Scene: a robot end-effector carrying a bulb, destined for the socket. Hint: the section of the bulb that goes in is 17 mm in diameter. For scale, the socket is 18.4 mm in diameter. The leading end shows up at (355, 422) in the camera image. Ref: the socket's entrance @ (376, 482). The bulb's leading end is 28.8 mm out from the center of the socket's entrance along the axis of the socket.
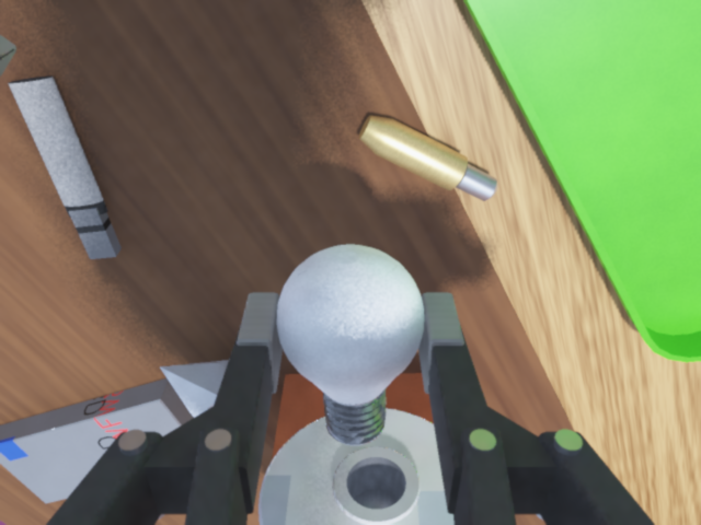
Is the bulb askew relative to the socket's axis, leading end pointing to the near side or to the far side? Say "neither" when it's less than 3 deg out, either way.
neither
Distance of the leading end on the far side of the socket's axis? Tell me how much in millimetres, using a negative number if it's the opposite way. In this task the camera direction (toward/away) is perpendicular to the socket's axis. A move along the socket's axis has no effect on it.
-1.2
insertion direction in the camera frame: [0.03, 0.83, 0.55]
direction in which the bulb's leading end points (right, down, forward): [0.04, 0.82, 0.56]
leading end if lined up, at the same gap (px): (375, 418)
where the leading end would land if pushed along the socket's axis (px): (358, 485)
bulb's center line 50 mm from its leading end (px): (348, 277)
